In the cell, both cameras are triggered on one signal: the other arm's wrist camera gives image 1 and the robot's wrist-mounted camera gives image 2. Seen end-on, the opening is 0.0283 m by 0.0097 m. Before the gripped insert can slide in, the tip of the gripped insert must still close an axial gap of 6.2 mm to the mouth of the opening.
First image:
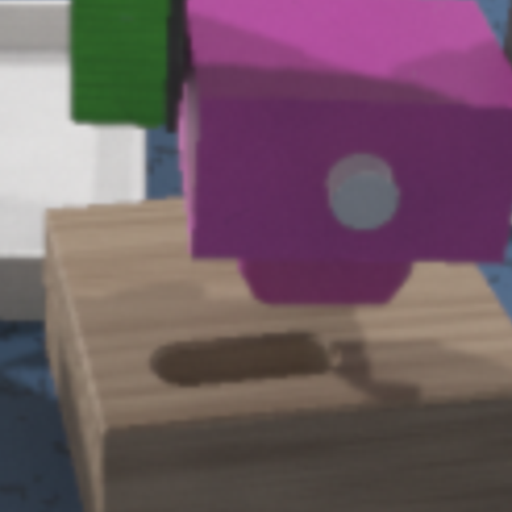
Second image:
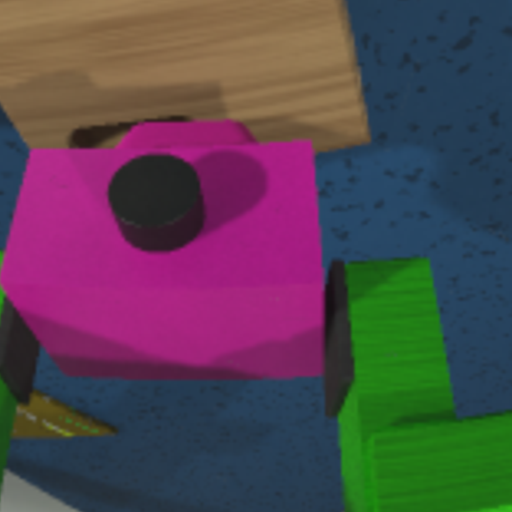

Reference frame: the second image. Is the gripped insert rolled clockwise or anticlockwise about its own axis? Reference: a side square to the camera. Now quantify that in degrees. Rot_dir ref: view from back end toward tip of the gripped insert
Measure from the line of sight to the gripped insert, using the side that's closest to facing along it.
anticlockwise, 9.8 deg
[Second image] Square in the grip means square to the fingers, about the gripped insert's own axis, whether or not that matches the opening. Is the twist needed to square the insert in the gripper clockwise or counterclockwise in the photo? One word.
clockwise
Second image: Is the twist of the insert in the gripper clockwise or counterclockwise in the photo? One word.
counterclockwise
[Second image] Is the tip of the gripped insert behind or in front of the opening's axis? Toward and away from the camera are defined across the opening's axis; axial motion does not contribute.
in front
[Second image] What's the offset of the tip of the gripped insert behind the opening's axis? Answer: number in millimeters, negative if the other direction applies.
-11.4
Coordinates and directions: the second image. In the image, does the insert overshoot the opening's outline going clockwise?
Yes.
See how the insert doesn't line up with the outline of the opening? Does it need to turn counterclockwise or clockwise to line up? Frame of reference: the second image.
counterclockwise
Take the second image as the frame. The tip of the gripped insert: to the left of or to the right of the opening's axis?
right
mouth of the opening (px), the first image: [246, 358]
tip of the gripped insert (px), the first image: [322, 292]
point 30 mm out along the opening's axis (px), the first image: [259, 188]
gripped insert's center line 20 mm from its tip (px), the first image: [334, 182]
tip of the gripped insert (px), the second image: [188, 133]
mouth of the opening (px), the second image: [136, 139]
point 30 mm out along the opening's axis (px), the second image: [120, 264]
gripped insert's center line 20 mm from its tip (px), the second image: [183, 221]
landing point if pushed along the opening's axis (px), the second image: [190, 109]
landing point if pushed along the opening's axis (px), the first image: [318, 325]
